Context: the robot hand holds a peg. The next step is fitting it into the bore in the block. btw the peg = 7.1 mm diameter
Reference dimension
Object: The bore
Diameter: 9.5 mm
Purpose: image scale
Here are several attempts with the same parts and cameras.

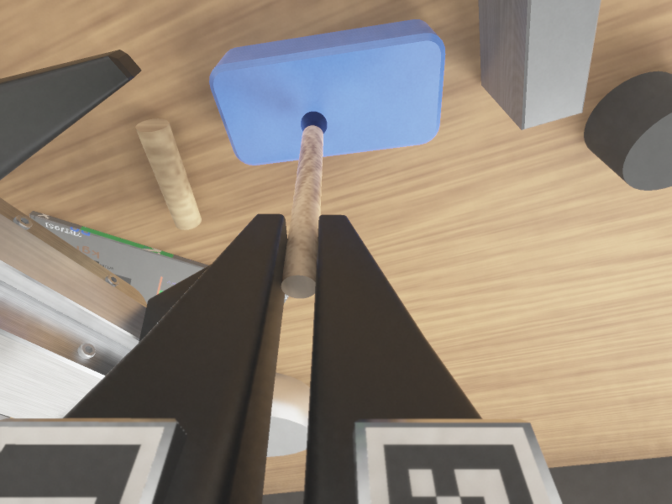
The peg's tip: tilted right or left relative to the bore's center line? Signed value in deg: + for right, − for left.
0
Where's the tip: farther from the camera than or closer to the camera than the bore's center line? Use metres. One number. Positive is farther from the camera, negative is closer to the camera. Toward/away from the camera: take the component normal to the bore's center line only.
0.0000
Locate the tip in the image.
[312, 135]
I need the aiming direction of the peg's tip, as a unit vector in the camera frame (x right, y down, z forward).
[-0.01, -0.70, 0.71]

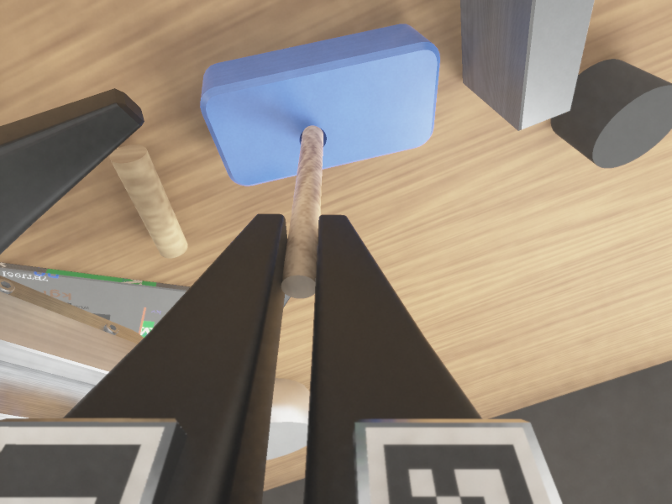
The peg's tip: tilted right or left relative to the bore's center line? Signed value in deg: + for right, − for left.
10
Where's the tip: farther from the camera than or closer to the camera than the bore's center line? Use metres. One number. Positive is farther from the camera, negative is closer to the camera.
-0.0023
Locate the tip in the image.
[312, 135]
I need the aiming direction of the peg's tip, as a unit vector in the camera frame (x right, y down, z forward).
[-0.01, -0.70, 0.71]

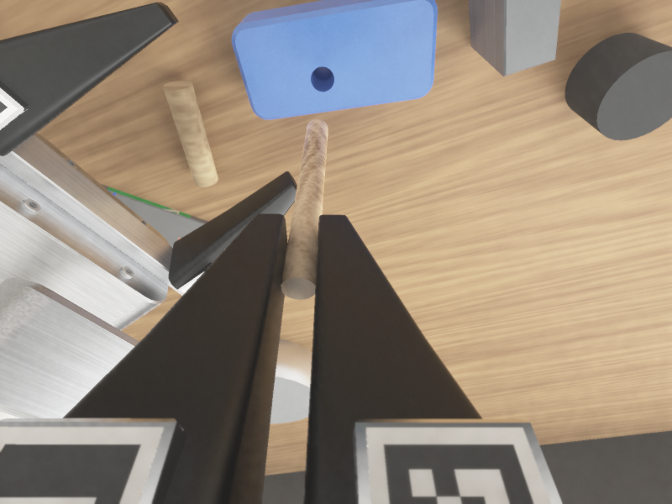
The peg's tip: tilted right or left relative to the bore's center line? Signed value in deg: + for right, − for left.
1
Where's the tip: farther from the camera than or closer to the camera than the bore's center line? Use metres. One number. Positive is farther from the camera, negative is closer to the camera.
0.0039
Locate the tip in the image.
[317, 129]
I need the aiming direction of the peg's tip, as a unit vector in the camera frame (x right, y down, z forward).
[0.02, -0.73, 0.68]

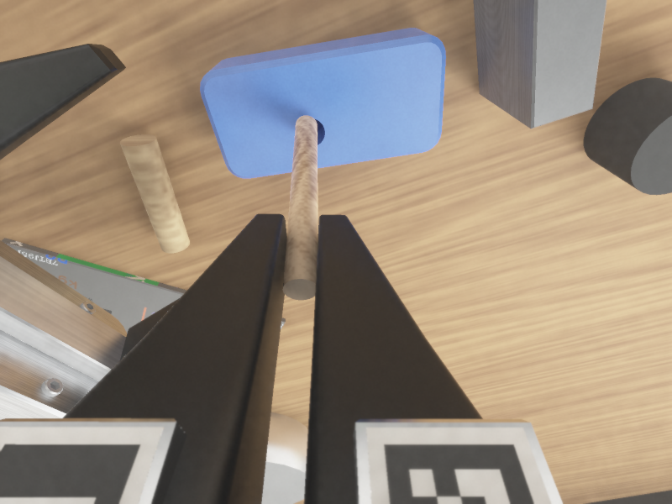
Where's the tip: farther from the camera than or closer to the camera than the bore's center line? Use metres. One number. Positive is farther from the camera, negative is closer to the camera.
-0.0026
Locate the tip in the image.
[306, 125]
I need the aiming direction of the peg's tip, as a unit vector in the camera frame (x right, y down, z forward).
[-0.04, -0.75, 0.67]

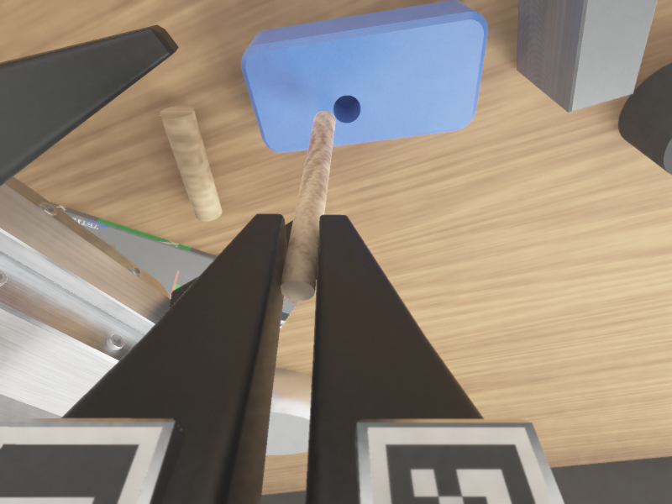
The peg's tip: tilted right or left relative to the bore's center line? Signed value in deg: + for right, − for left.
4
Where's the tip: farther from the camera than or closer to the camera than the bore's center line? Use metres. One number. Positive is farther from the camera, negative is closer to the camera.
0.0002
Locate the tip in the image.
[324, 121]
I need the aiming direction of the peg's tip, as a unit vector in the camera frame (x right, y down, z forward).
[0.06, -0.76, 0.64]
